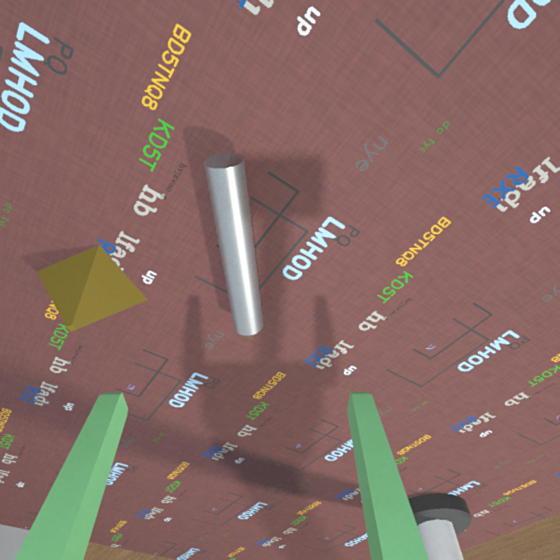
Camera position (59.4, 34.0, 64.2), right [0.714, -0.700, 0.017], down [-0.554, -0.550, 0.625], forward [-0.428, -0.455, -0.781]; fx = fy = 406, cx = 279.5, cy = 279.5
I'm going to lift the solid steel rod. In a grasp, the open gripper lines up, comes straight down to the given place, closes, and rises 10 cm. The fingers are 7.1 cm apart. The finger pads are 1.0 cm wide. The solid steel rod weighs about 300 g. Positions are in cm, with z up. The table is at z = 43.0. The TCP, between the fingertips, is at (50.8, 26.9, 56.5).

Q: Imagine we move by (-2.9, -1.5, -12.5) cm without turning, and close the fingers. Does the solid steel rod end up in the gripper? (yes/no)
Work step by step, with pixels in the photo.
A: Open fingertips: (179, 253) and (296, 254)
Their height above the table: 1.0 cm
Way in: clear.
The fingers overlap it by 1.1 cm from their tips.
Width at the pads: 2.0 cm
Once gripped, the pads press on it about 5° from head-on.
Weight: about 300 g
Center of mass: (238, 255), 0.1 cm horizontally from the middle of where it's gripped
The pads can hold that.
Answer: yes

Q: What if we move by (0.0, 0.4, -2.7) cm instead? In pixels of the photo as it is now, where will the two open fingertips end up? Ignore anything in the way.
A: (135, 332) and (330, 332)

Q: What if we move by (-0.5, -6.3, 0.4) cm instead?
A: (259, 483) and (442, 481)

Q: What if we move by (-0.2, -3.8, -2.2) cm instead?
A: (220, 394) and (394, 393)

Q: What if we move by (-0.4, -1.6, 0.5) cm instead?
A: (157, 438) and (372, 437)

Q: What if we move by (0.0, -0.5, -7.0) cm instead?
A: (177, 272) and (333, 273)

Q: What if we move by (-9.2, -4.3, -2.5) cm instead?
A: (114, 470) and (253, 469)

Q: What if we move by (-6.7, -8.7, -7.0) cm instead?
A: (220, 408) and (335, 407)
